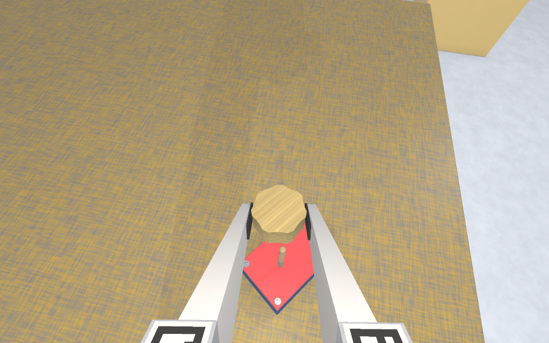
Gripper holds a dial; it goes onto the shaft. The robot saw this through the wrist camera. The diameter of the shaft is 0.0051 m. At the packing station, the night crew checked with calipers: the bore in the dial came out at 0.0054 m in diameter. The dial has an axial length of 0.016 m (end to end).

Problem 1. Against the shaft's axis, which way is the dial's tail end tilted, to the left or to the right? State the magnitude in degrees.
1.8 degrees left
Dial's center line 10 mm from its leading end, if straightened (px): (279, 214)
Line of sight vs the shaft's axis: 15.2 degrees
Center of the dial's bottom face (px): (278, 220)
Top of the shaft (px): (282, 248)
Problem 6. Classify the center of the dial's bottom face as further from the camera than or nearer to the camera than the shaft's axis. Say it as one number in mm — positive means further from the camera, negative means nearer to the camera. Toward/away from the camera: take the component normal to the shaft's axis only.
0
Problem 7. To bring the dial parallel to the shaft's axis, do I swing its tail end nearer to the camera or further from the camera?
Nearer
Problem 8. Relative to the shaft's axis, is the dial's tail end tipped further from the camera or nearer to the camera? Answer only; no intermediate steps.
Further
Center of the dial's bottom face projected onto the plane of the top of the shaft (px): (276, 248)
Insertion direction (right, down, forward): [-0.03, 0.51, 0.86]
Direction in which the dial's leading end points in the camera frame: [0.00, 0.58, 0.81]
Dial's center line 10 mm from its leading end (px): (278, 212)
